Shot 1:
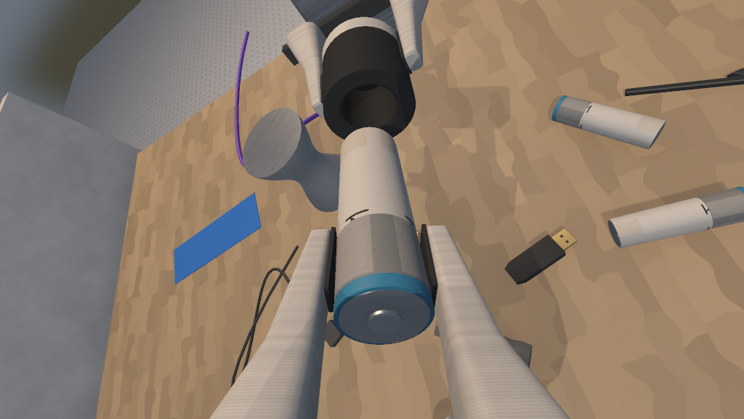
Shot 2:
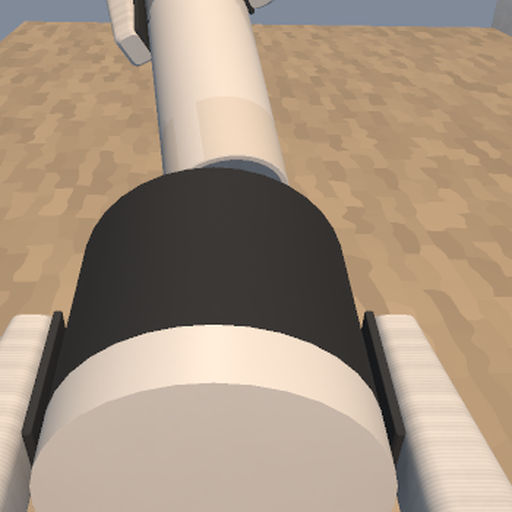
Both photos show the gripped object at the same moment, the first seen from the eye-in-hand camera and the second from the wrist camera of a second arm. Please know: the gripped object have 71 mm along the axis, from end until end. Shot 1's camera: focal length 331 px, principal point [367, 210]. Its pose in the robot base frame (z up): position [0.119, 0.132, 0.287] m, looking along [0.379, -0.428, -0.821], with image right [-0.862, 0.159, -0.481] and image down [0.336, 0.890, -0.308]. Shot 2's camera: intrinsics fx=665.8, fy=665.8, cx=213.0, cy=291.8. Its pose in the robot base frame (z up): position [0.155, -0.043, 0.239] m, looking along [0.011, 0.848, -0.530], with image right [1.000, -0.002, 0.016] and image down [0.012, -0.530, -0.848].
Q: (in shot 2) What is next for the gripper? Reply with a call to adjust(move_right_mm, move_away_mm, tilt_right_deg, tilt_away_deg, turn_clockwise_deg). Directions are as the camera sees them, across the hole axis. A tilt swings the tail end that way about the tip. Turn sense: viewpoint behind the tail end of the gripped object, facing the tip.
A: adjust(-2.5, -0.1, 6, 17, 0)
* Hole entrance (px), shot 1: [369, 111]
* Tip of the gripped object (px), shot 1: [369, 153]
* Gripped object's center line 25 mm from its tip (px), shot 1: [372, 192]
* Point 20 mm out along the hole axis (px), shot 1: [374, 147]
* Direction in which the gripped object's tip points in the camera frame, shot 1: [-0.04, -0.62, 0.78]
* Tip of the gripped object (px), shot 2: [228, 199]
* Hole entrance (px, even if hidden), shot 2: [213, 281]
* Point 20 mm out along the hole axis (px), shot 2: [213, 205]
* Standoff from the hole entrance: 22 mm
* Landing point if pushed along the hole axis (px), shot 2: [231, 281]
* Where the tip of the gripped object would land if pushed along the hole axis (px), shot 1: [364, 113]

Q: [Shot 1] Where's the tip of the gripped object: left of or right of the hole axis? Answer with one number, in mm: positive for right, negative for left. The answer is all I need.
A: -2

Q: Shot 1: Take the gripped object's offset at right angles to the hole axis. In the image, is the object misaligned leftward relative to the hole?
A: Yes
